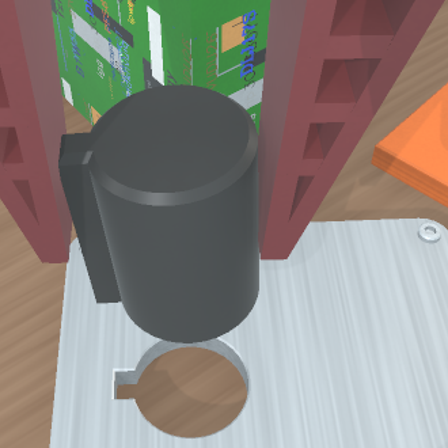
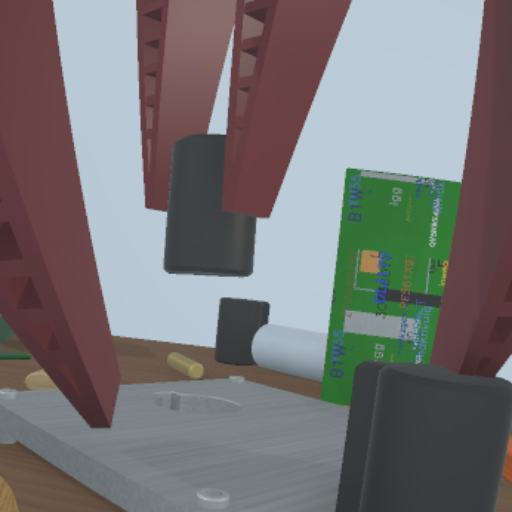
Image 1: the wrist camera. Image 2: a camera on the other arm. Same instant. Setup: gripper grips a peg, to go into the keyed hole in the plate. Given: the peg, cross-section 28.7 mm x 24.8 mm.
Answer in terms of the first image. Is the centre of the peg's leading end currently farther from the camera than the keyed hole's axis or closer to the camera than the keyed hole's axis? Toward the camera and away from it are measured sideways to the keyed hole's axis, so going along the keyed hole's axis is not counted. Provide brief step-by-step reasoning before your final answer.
The first image: lower end at [189, 286], keyed hole at [190, 381]
The second image: lower end at [207, 274], keyed hole at [197, 403]
Let g be the gap along the axis, d the offset away from the first image's camera, and s the offset to the right in the first image
s ≈ 0.6 mm
In the first image it looks 16.5 mm out along the axis: 0.48 g + 0.88 d = 16.5
In the second image it looks 35.6 mm out along the axis: 0.98 g + 0.14 d - 0.16 s = 35.6
Solving: g = 36.6 mm, d = -1.2 mm
Answer: Closer

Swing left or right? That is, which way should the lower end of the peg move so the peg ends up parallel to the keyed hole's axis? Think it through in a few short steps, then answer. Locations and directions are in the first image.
Lower end at [189, 286]
30 mm back along its center line: [174, 168]
If it were straight, that would be at [185, 168]
The difference has a component of 11.2 px left
At about 6.73 px/mm, that's 11.2 / 6.73 = 1.7 mm
Its top leans asin(1.7 / 30) = 3° that way, so its lower end points right
Answer: Left

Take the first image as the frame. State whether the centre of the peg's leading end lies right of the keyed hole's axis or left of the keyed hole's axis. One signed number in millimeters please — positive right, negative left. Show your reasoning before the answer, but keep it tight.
Lower end at [189, 286], keyed hole at [190, 381]
Gap along the axis ≈ 36.6 mm
Pushed straight in, it lands at [193, 386]
Its miss has a component of 2.6 px right
Scale that way ≈ 4.66 px/mm
Offset = 2.6 / 4.66 = 0.6 mm
Answer: 0.6
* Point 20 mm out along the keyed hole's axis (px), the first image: [188, 331]
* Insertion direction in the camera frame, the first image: [0.05, 0.67, 0.74]
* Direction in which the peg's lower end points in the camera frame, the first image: [0.10, 0.66, 0.74]
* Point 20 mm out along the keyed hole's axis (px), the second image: [204, 333]
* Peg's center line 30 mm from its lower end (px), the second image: [215, 167]
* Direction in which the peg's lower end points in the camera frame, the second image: [-0.07, 0.99, 0.12]
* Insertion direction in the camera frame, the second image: [-0.11, 0.98, 0.16]
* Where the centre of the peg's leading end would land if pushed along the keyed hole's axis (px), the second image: [195, 404]

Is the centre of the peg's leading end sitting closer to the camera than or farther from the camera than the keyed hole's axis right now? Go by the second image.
Closer

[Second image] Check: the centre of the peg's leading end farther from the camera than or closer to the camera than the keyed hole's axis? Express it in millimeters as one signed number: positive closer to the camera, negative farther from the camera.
1.2
